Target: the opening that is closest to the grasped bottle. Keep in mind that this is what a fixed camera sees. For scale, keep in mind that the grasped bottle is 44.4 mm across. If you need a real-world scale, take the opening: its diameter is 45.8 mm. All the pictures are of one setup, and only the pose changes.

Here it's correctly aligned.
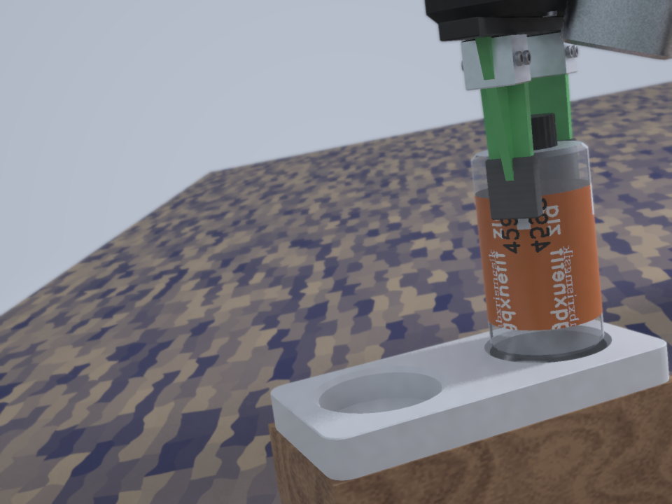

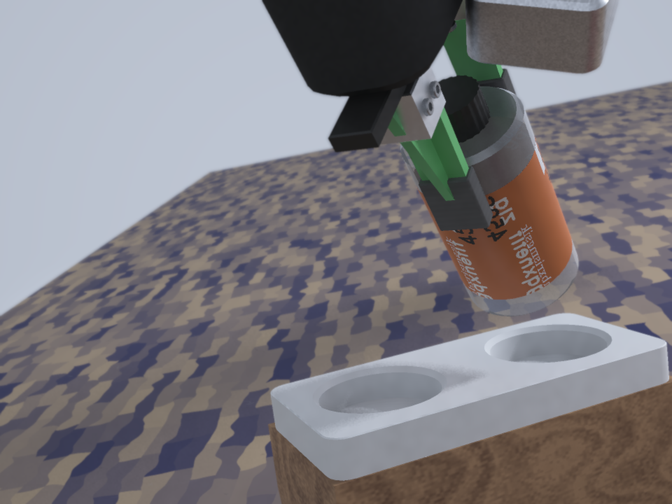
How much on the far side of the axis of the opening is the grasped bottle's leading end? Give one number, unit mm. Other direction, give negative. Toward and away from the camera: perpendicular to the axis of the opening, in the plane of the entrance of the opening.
-3
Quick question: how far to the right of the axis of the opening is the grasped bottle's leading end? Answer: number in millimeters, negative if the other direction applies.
-7
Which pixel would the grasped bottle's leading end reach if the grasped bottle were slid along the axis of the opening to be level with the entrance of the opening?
(530, 345)
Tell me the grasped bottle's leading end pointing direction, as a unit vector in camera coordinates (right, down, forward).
[0.40, 0.69, 0.60]
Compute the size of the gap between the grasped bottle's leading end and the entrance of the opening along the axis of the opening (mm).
29 mm

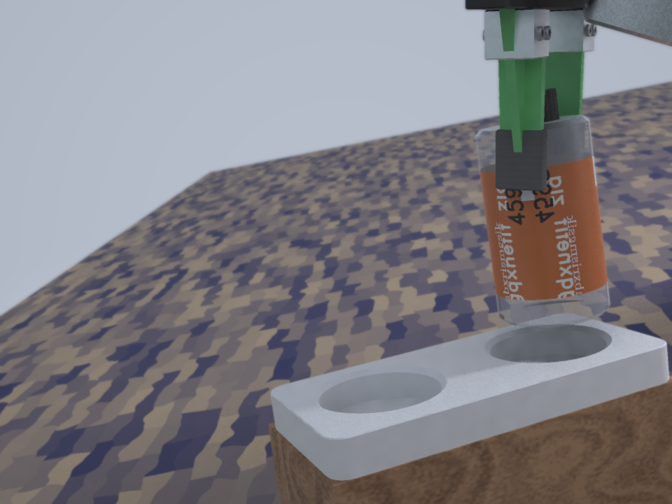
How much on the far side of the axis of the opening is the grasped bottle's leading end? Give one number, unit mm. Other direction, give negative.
+10
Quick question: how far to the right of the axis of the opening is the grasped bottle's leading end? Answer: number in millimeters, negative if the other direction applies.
+4
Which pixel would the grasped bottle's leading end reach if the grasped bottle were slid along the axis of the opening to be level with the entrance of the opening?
(556, 334)
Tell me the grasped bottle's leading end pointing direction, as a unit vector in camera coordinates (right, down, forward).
[0.15, 0.98, 0.16]
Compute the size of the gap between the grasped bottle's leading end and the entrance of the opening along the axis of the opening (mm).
9 mm

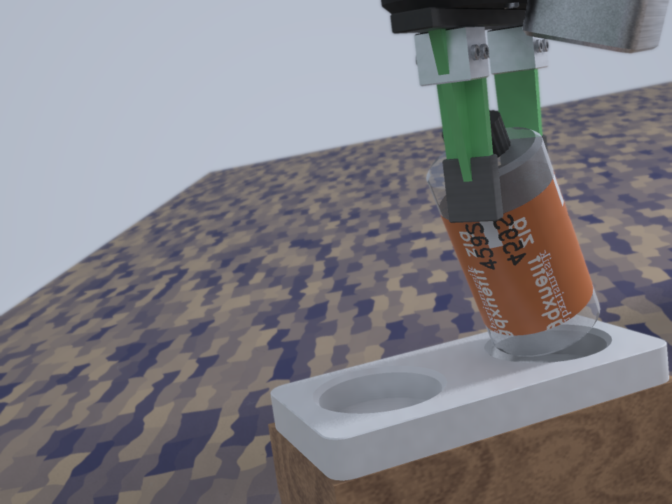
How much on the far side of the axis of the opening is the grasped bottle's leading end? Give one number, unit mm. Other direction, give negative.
0
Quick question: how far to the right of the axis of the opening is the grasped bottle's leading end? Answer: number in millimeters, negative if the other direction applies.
0
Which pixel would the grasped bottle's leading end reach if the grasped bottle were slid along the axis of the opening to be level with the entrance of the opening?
(547, 342)
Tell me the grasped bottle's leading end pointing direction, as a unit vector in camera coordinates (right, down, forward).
[0.39, 0.84, 0.38]
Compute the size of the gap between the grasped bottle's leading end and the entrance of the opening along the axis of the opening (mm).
7 mm

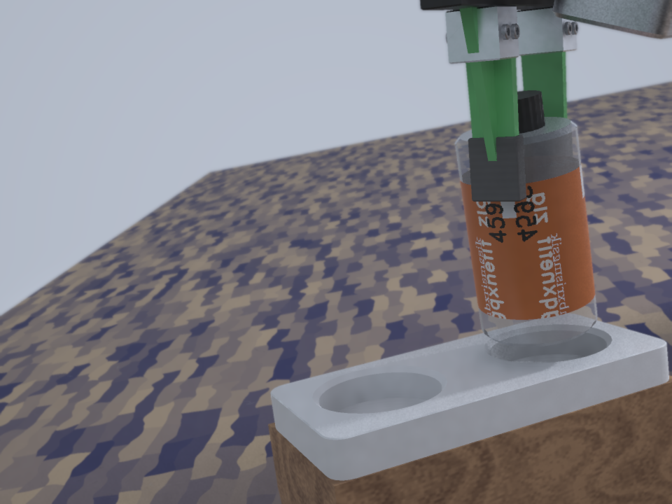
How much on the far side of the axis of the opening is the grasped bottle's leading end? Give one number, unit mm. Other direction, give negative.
-9
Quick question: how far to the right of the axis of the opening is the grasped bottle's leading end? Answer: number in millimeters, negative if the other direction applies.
-2
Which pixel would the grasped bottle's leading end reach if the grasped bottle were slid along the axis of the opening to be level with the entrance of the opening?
(541, 349)
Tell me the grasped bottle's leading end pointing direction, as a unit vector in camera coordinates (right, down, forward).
[0.17, 0.95, 0.26]
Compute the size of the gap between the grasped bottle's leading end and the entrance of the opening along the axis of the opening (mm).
10 mm
